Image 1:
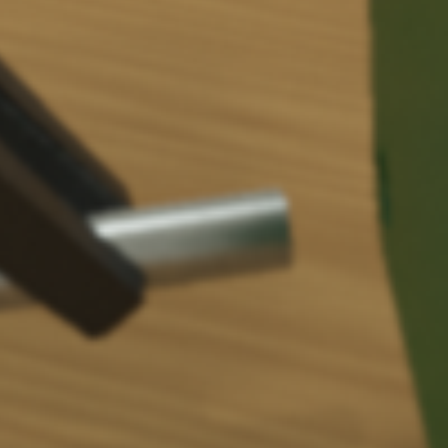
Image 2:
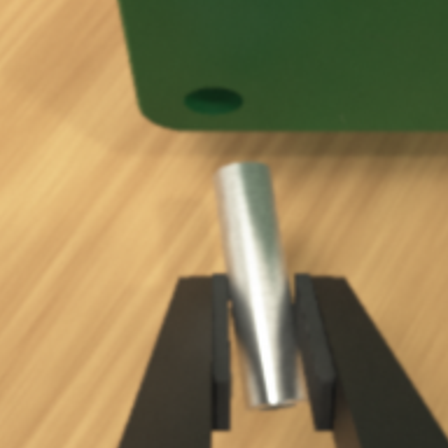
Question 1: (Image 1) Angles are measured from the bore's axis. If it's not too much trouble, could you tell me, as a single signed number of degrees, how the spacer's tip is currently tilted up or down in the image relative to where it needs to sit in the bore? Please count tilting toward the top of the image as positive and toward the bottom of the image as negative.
+4°
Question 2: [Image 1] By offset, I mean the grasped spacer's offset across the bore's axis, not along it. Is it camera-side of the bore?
Yes.
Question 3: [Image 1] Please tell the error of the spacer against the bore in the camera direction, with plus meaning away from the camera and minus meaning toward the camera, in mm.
-2.2 mm
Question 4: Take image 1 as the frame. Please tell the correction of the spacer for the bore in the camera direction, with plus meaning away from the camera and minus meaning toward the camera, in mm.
+2.2 mm
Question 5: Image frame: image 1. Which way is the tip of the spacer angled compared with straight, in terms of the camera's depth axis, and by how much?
Away from the camera, 6°
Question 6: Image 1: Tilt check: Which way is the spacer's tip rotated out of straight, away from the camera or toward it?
The tip is rotated 6° away from the camera.
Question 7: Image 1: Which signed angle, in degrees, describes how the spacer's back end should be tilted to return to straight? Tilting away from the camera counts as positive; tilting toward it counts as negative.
+6°
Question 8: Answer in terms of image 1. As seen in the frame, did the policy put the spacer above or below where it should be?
Below
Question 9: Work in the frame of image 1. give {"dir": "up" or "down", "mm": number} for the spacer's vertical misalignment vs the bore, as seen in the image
{"dir": "down", "mm": 2.7}
